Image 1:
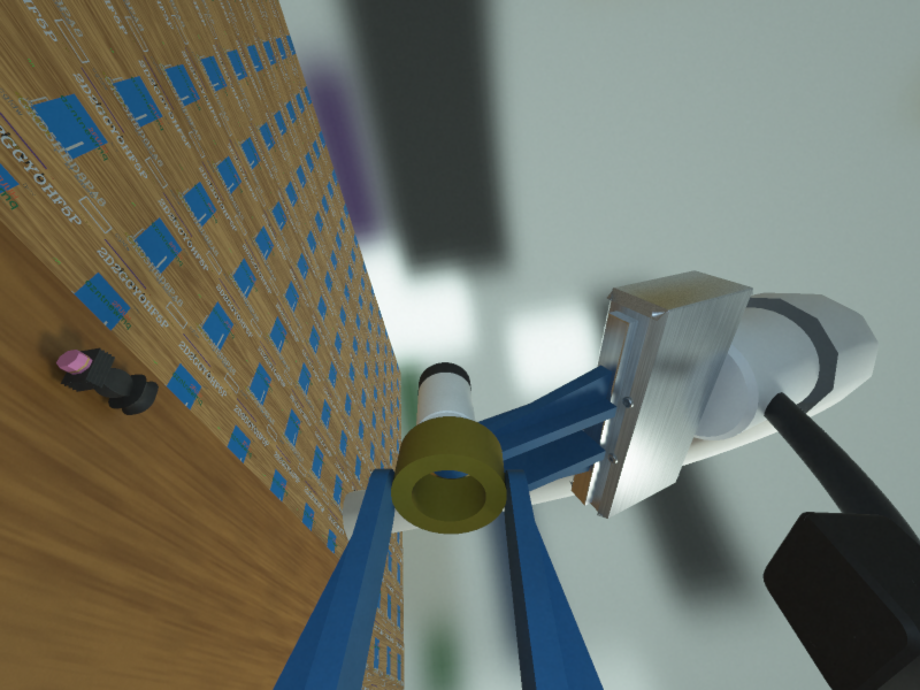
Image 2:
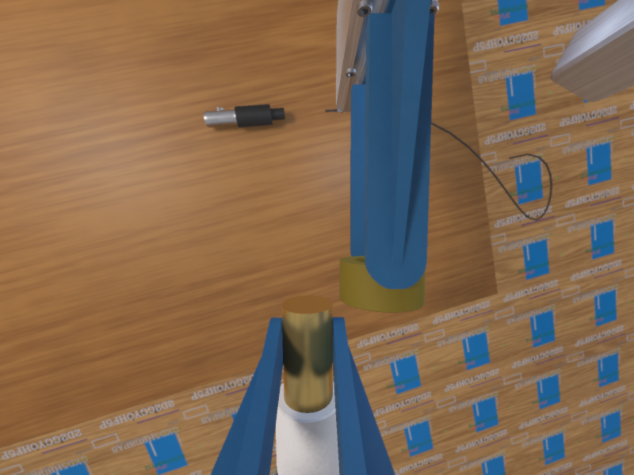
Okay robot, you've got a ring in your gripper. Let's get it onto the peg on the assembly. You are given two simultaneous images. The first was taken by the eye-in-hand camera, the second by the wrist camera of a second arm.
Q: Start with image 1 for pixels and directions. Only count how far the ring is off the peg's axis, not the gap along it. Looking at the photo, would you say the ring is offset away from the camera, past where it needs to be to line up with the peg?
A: No
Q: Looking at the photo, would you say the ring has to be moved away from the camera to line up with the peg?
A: Yes
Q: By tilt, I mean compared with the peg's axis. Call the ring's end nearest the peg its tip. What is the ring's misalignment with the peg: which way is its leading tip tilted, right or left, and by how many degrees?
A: Right, 4 degrees
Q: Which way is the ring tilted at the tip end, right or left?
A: Right
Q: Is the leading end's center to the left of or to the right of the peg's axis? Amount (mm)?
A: Right, 1.3 mm
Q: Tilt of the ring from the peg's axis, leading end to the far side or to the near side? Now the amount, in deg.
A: Far side, 1 degree
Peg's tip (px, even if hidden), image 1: (449, 511)
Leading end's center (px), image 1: (450, 456)
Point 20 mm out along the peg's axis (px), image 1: (451, 566)
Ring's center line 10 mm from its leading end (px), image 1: (449, 480)
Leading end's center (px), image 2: (380, 299)
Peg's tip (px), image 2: (307, 303)
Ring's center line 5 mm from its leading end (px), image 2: (380, 287)
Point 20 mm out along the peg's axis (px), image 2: (306, 255)
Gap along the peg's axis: 1.9 mm
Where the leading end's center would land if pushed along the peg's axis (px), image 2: (380, 303)
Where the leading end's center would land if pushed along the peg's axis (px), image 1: (450, 451)
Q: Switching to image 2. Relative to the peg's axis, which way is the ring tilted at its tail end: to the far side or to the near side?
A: Far side
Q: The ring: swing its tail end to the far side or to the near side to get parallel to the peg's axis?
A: Near side
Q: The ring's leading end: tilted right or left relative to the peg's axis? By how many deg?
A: 0 degrees
